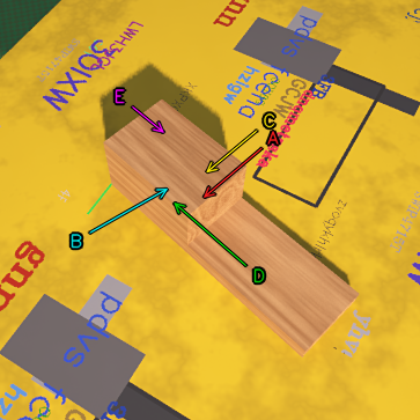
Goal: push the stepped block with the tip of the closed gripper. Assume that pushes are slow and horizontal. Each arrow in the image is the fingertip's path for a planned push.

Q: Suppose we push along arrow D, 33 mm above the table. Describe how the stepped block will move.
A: It slides, and turns clockwise by about 10° (seen from above).
